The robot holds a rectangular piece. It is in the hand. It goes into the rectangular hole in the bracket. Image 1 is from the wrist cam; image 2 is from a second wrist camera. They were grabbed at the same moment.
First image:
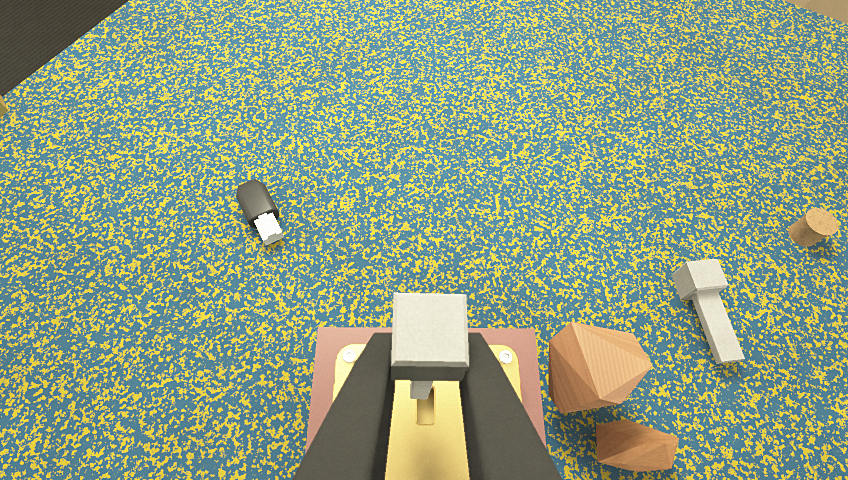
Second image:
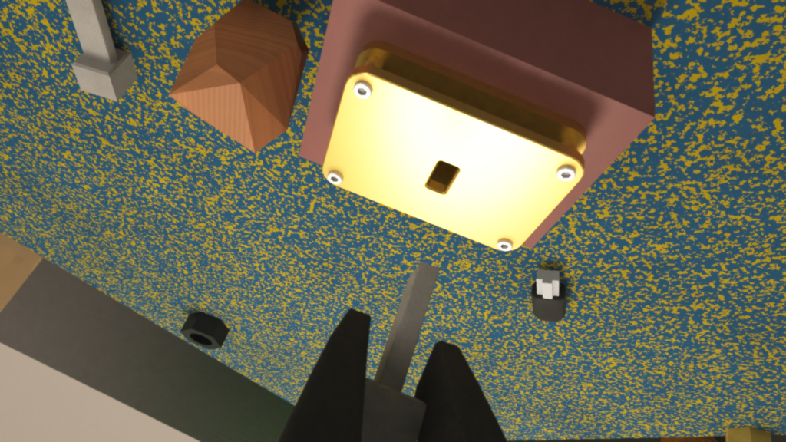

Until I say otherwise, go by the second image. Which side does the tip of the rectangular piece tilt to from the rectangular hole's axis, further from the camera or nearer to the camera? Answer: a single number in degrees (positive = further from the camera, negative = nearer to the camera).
-1
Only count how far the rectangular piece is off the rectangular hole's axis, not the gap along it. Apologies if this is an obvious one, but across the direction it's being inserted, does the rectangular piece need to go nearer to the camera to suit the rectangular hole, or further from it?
nearer
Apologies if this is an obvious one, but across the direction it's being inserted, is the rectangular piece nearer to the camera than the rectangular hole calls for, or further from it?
further
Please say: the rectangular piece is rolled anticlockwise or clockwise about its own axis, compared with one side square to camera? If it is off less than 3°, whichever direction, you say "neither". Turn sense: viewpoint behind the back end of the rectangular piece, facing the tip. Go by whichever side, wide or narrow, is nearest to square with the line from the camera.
Clockwise
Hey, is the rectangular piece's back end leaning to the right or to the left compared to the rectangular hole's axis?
Left
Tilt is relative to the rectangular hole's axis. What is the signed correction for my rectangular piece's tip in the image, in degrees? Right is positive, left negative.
-3°
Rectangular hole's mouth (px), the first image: (425, 404)
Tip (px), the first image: (419, 379)
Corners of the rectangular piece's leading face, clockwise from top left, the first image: (410, 359), (427, 359), (427, 399), (410, 399)
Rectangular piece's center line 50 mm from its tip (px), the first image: (429, 332)
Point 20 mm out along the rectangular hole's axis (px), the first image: (426, 395)
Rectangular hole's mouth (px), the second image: (442, 178)
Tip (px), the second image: (423, 275)
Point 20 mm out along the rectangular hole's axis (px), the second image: (428, 225)
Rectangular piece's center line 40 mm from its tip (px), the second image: (379, 407)
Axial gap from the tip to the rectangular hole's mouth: 35 mm
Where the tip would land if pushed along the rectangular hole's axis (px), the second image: (447, 186)
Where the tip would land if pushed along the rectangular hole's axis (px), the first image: (418, 397)
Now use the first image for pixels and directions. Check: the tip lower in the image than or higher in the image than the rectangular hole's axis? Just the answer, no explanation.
Higher
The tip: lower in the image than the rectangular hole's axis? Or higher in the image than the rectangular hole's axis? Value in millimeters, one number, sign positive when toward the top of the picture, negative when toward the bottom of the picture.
3
